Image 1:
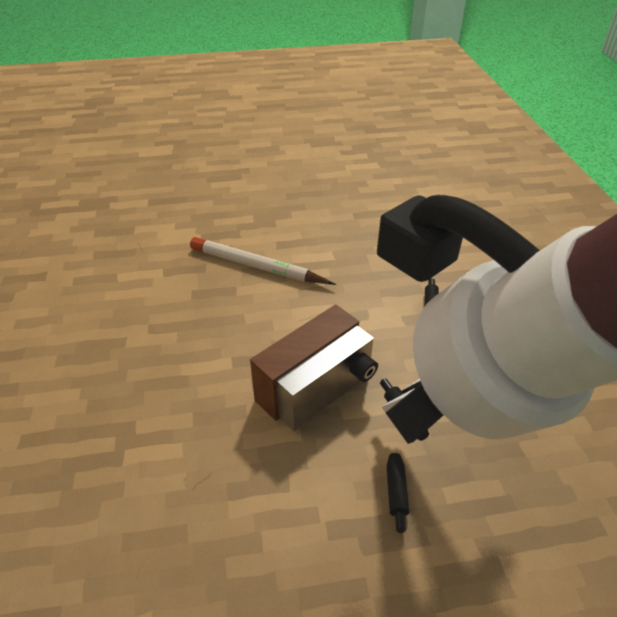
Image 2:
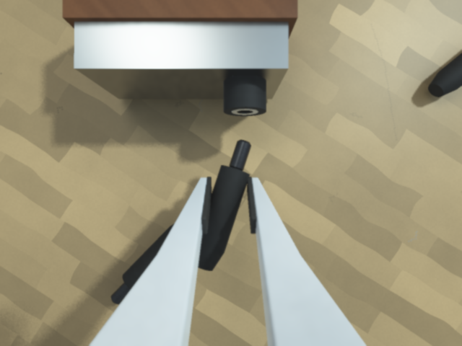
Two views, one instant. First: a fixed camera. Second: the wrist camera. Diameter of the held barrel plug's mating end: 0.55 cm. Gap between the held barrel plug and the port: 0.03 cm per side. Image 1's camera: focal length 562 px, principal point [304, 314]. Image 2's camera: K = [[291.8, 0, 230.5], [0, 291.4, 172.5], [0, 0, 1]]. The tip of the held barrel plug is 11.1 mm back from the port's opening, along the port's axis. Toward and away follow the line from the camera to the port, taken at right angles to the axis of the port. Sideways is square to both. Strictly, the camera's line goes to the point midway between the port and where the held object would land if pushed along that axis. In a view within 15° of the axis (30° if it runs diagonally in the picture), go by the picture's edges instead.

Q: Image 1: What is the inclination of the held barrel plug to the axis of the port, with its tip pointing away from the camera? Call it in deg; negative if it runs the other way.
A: 14

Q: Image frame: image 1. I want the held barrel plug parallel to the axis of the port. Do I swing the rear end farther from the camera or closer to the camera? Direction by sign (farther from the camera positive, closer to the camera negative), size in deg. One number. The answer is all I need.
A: 14

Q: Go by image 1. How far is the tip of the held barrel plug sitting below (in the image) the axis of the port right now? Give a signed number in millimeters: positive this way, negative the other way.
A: -0.9

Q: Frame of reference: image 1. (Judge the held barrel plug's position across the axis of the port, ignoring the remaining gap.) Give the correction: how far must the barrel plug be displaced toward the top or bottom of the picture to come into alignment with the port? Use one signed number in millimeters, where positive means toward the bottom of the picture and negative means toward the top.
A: +0.9 mm

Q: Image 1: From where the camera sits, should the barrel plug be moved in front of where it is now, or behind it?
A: behind
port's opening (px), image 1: [369, 372]
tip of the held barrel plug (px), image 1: [382, 380]
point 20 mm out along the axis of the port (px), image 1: [393, 390]
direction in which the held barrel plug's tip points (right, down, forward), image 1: [-0.40, -0.59, 0.70]
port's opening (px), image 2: [244, 111]
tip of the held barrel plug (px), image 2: [244, 141]
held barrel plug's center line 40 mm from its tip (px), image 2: [209, 247]
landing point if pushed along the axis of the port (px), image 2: [244, 110]
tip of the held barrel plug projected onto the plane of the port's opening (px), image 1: [370, 370]
